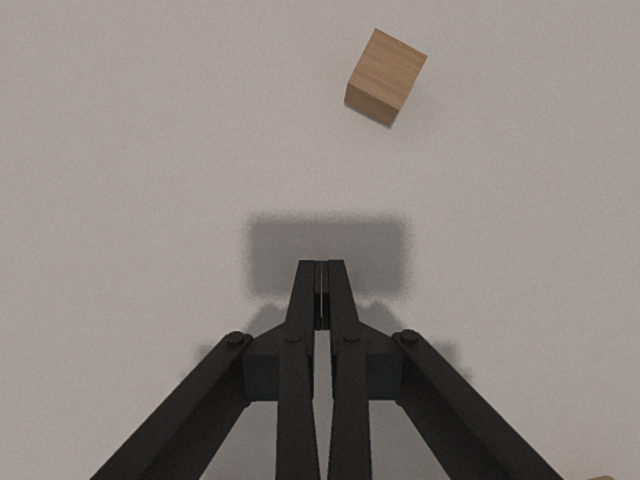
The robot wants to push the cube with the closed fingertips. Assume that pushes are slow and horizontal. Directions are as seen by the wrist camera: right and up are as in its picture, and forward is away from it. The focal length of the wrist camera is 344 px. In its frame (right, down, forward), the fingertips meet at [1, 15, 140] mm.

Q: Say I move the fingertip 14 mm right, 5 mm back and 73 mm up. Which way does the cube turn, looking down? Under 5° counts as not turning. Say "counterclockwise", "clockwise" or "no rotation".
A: clockwise

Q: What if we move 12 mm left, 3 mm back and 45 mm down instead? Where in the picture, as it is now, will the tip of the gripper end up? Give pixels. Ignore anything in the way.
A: [290, 392]

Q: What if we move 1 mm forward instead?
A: [321, 277]

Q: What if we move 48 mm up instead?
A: [321, 159]
